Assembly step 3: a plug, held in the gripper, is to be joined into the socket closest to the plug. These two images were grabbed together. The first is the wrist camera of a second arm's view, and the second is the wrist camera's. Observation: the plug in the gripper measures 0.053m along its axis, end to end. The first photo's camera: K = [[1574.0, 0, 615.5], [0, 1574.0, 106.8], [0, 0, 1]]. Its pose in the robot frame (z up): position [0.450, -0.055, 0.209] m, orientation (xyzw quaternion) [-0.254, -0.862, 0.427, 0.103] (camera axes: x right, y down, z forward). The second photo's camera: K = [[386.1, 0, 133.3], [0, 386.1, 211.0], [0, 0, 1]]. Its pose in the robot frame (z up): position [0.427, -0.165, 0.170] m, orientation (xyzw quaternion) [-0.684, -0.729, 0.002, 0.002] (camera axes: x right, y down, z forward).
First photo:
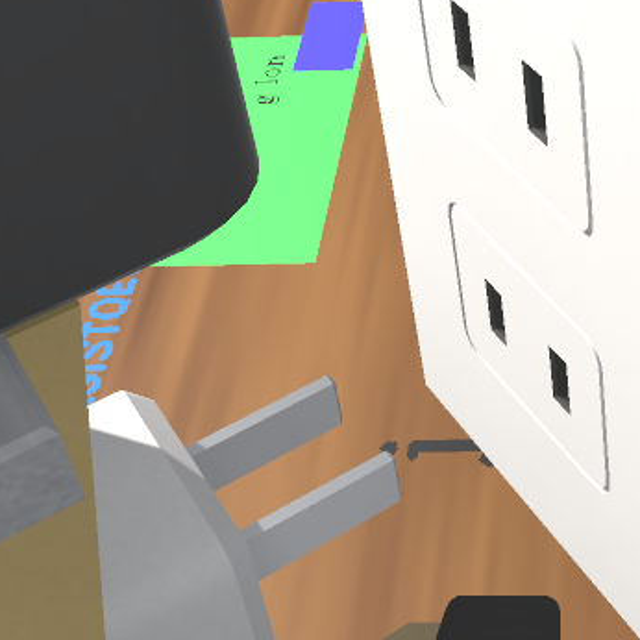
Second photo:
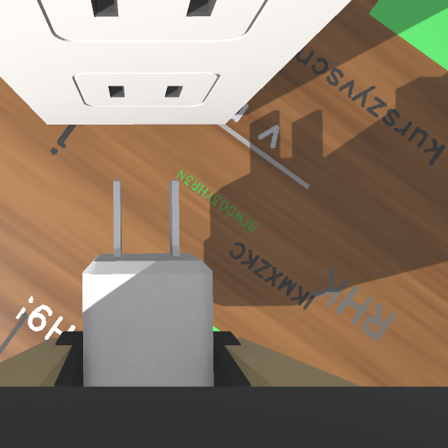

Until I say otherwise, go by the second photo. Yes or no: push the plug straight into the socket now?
Yes. It's lined up and straight, so guide it straight in.
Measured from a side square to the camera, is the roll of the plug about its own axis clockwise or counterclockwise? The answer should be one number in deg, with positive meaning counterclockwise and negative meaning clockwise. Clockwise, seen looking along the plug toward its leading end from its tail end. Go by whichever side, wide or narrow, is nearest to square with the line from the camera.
-2
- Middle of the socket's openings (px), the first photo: [527, 346]
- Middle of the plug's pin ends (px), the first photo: [366, 435]
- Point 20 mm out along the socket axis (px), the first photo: [364, 433]
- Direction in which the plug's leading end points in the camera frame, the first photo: [0.81, -0.38, 0.45]
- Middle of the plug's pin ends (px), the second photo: [145, 180]
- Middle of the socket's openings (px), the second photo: [145, 91]
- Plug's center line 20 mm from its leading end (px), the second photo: [146, 269]
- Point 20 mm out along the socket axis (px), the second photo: [145, 181]
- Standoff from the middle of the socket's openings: 20 mm
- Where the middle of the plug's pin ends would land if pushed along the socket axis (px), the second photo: [145, 92]
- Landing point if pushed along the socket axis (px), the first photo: [527, 348]
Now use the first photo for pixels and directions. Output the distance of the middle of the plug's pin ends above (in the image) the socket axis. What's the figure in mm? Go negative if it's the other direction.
0
